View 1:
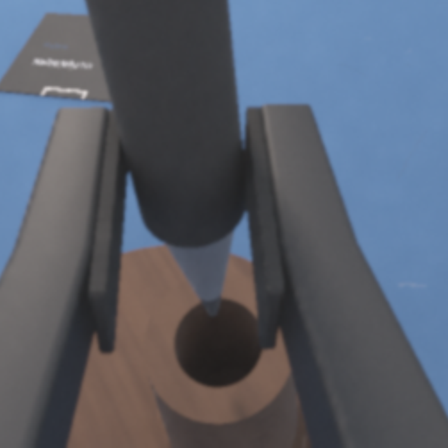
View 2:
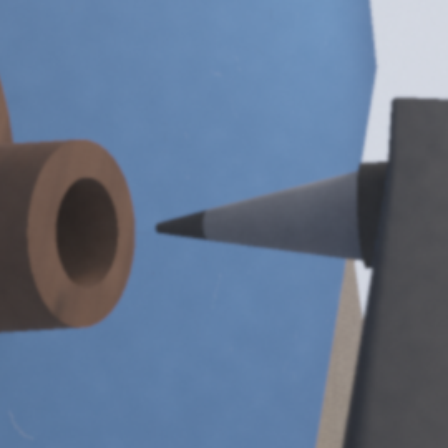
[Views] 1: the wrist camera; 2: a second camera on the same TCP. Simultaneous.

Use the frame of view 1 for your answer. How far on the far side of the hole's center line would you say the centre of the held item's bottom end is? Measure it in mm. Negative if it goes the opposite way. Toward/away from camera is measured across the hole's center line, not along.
-0.1
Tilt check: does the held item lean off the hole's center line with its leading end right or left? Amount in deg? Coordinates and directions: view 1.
0°
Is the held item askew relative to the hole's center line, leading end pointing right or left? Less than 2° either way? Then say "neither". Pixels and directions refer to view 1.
neither
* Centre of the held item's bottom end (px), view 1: (213, 311)
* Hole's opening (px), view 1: (218, 340)
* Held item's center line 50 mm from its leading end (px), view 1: (181, 134)
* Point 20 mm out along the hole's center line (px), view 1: (208, 286)
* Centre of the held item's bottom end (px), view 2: (157, 228)
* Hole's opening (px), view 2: (89, 231)
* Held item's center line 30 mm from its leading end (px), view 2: (337, 217)
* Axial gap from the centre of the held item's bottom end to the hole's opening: 11.4 mm
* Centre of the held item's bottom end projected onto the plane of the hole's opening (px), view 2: (89, 232)
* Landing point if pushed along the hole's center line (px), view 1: (218, 341)
